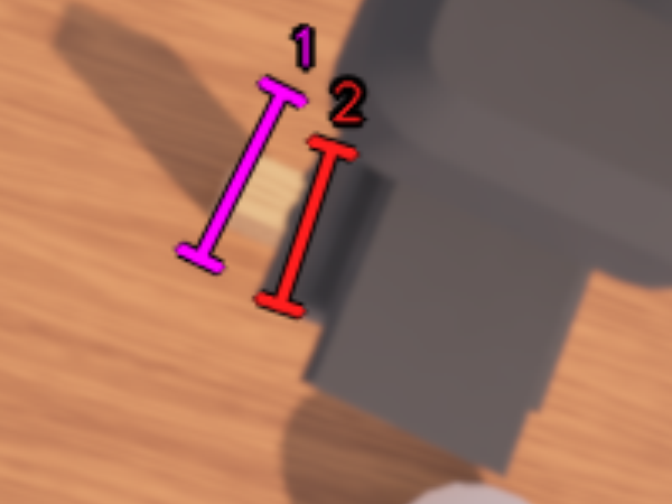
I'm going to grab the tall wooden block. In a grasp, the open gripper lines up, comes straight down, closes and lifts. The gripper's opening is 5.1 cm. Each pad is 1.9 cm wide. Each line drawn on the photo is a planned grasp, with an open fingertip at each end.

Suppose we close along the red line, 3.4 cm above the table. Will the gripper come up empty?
No
